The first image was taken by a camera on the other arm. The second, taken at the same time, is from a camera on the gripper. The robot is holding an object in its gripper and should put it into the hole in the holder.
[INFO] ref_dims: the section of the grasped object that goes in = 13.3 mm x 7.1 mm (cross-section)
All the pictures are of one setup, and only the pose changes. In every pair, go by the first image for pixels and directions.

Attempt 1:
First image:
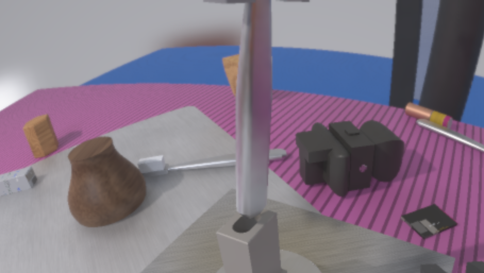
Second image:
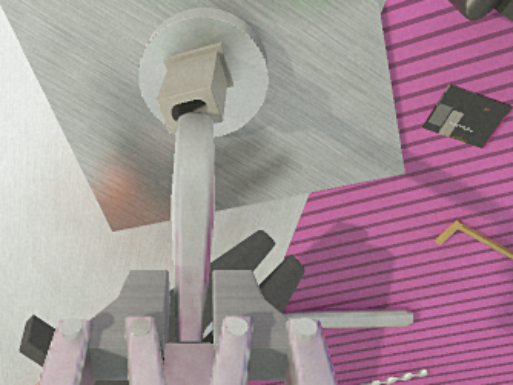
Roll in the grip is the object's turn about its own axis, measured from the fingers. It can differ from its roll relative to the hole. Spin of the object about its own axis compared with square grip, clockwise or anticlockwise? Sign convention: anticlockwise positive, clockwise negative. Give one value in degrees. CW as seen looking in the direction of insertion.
0

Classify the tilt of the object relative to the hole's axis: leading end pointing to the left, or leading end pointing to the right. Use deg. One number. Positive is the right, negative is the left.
-6

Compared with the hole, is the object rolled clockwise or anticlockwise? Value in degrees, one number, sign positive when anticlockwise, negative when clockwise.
-18

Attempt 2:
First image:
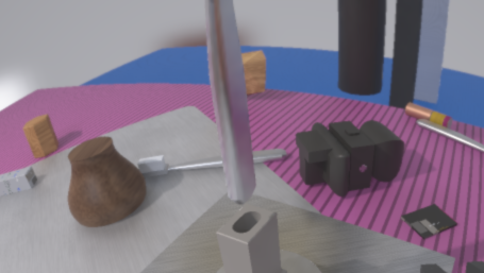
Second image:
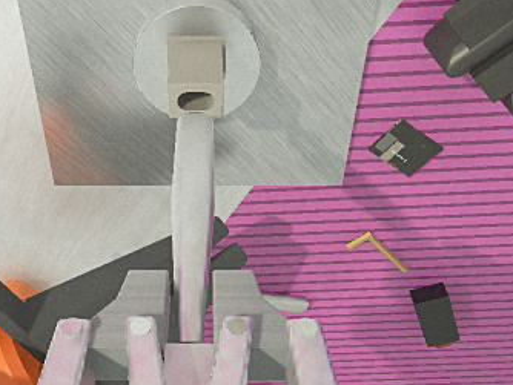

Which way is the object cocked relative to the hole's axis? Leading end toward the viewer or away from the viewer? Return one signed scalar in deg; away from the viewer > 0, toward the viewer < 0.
0

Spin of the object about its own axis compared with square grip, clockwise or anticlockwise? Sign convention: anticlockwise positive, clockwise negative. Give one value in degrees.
0

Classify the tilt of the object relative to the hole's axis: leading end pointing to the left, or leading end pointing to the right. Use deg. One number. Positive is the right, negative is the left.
0

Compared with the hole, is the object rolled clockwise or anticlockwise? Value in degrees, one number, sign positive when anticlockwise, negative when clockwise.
0

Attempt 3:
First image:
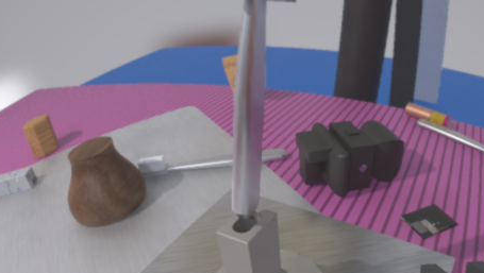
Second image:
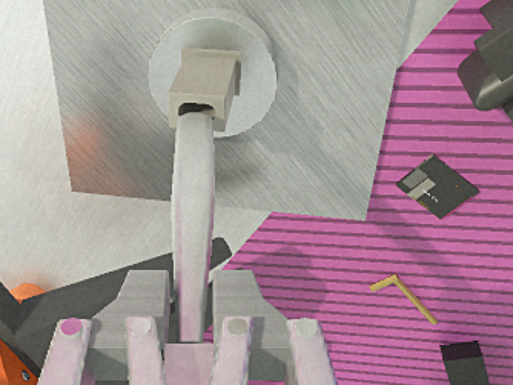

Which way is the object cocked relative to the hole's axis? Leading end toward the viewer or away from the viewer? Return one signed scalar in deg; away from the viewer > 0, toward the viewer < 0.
-5

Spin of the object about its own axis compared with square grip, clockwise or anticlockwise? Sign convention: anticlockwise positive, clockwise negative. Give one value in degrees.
0

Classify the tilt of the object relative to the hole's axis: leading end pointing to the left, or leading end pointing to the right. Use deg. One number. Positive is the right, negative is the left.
-8

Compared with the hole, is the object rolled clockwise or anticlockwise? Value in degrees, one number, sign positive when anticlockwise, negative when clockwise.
0

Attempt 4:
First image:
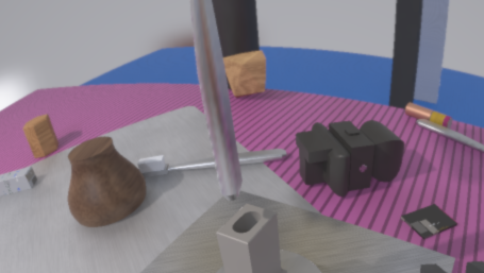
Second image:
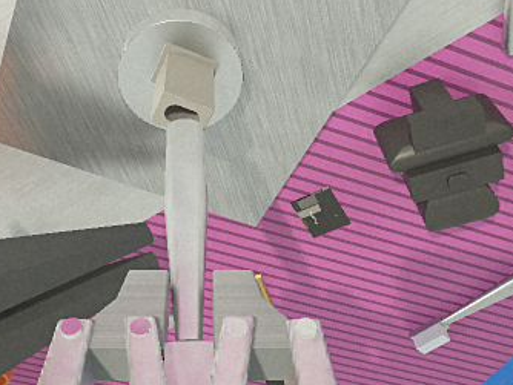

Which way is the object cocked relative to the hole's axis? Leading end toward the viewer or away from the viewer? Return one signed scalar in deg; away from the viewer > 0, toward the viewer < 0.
-3

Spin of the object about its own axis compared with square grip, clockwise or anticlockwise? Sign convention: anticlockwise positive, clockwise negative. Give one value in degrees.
0

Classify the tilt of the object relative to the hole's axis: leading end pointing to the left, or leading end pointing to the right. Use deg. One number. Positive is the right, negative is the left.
1

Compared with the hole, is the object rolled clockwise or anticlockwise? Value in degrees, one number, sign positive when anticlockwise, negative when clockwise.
24
